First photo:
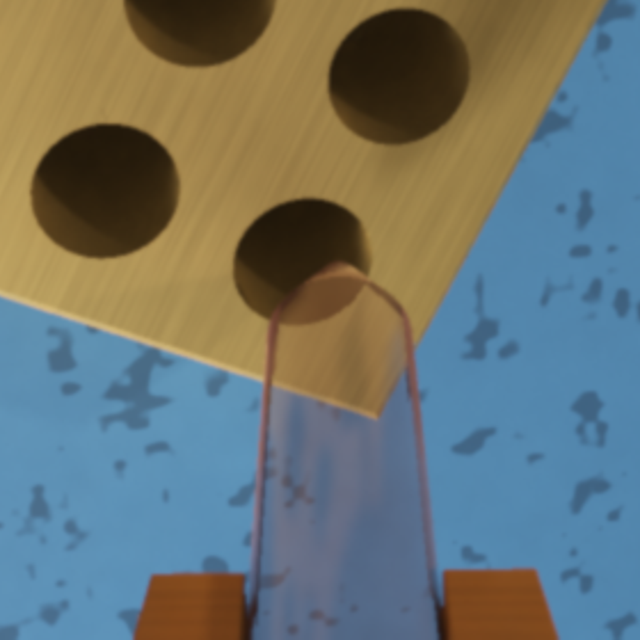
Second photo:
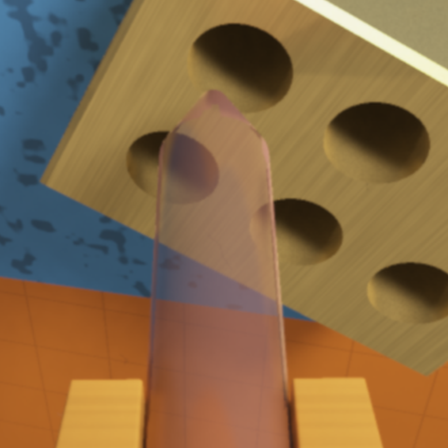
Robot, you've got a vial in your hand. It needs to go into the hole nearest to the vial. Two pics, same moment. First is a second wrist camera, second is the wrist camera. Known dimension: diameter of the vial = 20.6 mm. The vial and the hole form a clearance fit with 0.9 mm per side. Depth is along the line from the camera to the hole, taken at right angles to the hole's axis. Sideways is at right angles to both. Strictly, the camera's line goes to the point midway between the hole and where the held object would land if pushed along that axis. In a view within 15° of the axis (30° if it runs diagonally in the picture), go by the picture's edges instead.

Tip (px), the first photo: (338, 276)
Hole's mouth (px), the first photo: (303, 262)
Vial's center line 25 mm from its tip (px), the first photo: (340, 367)
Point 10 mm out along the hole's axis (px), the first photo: (315, 293)
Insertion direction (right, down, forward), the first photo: [-0.20, -0.32, 0.93]
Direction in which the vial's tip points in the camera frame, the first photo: [0.00, -0.33, 0.94]
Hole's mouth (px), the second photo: (239, 69)
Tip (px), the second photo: (213, 99)
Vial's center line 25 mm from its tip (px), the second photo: (214, 182)
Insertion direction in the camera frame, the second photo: [0.21, -0.66, 0.72]
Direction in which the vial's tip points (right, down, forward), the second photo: [0.01, -0.68, 0.74]
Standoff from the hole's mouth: 8.8 mm
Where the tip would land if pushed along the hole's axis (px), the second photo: (221, 75)
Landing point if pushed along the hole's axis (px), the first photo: (327, 250)
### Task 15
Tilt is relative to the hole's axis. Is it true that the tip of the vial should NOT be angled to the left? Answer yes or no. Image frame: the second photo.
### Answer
yes
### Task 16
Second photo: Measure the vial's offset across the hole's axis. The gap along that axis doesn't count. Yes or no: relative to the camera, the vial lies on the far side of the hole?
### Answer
Yes
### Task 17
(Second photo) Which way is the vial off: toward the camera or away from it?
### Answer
Away from the camera, 2.6 mm.
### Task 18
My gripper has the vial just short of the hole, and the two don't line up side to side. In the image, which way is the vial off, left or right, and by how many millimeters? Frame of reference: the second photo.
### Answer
Left, 3.3 mm
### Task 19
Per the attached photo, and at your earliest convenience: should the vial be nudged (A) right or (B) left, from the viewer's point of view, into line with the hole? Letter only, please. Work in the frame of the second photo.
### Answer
A
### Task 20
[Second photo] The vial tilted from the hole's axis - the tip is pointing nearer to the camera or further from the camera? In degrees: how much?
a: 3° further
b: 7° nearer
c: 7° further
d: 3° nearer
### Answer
a
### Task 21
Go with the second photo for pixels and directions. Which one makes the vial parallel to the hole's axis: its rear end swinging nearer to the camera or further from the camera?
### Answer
Further
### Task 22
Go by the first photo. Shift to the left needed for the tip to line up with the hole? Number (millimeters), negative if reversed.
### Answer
4.2
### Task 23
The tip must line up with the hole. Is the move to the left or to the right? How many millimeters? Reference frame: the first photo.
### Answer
Left, 4.2 mm
